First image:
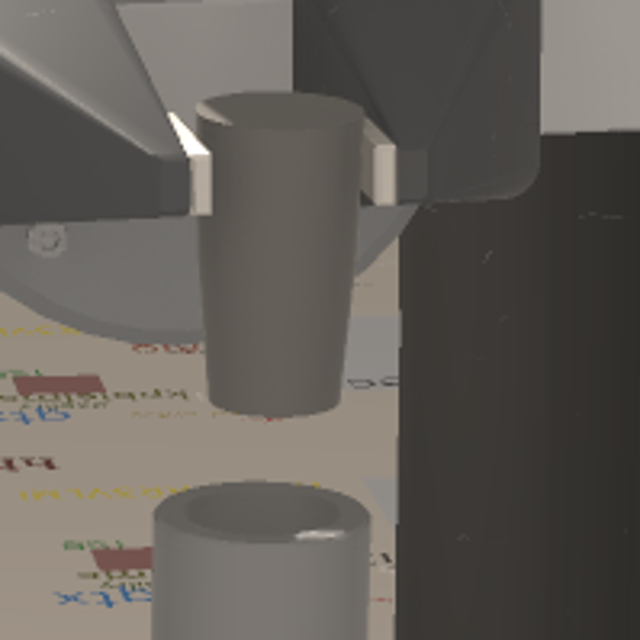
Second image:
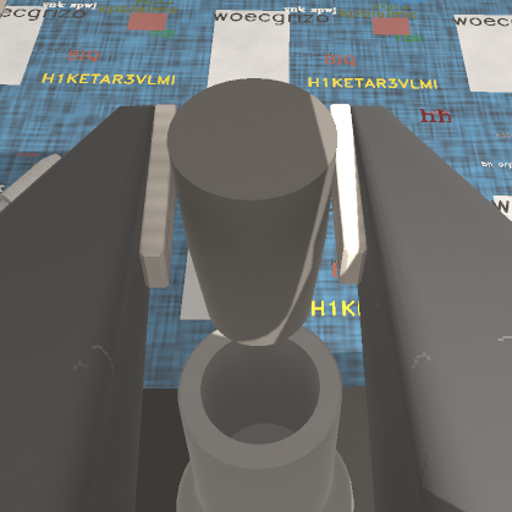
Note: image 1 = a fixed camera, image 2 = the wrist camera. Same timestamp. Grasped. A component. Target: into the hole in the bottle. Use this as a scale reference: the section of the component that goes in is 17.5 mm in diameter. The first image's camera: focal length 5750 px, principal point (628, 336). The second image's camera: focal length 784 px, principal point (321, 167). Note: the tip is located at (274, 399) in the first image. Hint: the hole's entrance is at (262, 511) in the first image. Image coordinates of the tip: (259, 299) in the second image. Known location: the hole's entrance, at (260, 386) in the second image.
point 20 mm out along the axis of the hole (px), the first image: (265, 340)
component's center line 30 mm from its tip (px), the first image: (279, 136)
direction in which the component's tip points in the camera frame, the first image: [-0.04, 0.96, 0.26]
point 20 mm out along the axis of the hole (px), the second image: (257, 315)
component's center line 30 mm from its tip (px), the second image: (253, 153)
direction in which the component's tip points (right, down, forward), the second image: [-0.04, 0.67, 0.74]
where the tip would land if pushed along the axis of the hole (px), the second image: (261, 351)
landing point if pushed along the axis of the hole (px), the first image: (271, 526)

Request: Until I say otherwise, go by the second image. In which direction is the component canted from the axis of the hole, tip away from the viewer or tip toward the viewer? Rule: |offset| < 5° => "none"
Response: none

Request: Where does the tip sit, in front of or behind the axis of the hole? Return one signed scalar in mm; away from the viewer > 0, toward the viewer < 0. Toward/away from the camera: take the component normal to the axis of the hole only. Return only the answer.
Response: 6

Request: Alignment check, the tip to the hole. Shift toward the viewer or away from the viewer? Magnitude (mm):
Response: toward, 6 mm

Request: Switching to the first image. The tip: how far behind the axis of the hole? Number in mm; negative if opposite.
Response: -6

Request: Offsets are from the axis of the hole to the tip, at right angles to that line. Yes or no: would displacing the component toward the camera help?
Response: No
